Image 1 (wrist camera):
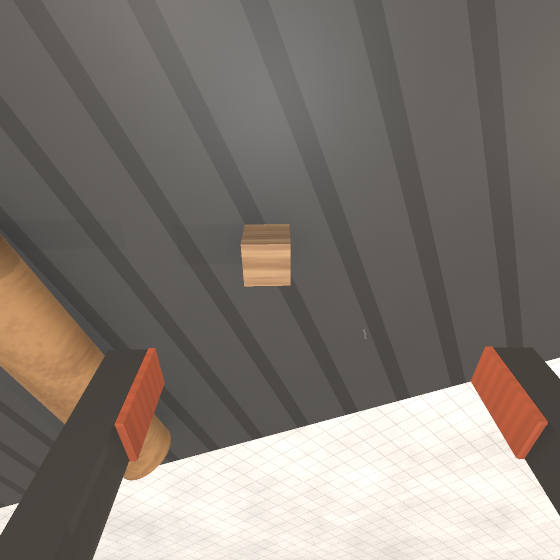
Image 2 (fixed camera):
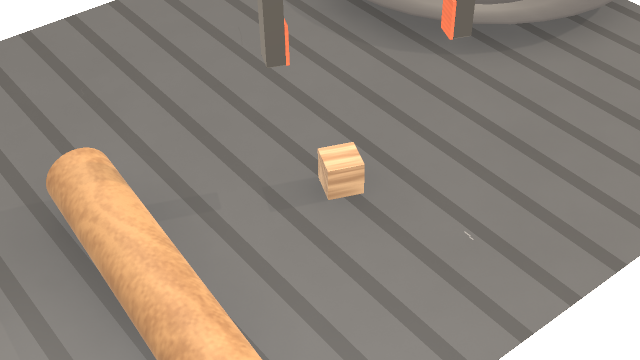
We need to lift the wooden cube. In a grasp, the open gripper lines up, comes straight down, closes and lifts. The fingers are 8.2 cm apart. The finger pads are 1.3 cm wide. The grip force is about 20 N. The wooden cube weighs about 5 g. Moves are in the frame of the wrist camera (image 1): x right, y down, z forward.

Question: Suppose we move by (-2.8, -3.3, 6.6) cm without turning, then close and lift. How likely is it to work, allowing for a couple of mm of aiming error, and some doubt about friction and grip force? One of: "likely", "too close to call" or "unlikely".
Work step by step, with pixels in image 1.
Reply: Open fingertips: (148, 254) and (330, 253)
Their height above the table: 0.8 cm
Way in: clear.
The fingers overlap it by 1.2 cm from their tips.
Width at the pads: 2.0 cm
Once gripped, the pads press on it head-on.
Weight: about 5 g
Center of mass: (267, 254), 0.1 cm horizontally from the middle of where it's gripped
The pads can hold that.
Answer: likely

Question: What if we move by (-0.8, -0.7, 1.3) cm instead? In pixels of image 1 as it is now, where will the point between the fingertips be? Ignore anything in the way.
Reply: (287, 329)

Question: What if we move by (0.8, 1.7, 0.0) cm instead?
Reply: (349, 431)

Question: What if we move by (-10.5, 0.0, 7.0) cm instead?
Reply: (73, 327)

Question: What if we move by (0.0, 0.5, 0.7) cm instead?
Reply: (316, 375)

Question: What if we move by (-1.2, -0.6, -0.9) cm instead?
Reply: (272, 347)

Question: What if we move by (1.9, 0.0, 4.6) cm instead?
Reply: (353, 335)
